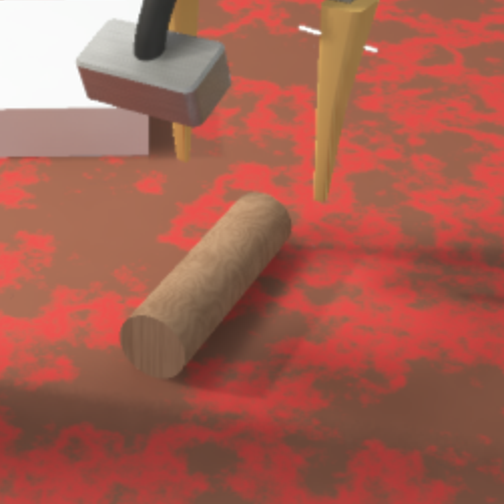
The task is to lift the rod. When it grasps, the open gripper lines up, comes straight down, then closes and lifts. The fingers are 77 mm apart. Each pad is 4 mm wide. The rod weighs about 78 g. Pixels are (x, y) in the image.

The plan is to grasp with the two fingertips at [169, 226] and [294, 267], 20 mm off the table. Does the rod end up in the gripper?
Yes.
